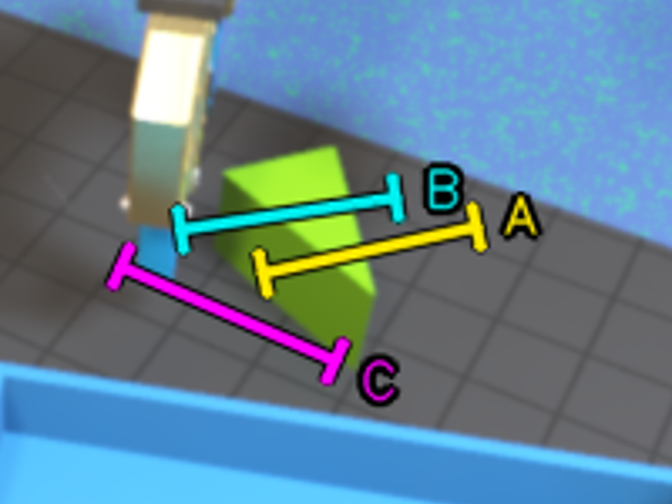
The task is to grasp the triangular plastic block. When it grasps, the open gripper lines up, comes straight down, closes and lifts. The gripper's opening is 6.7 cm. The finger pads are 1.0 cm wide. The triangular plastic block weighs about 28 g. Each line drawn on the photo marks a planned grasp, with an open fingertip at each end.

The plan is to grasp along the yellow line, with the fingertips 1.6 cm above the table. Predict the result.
It's held firmly, and lifts cleanly.
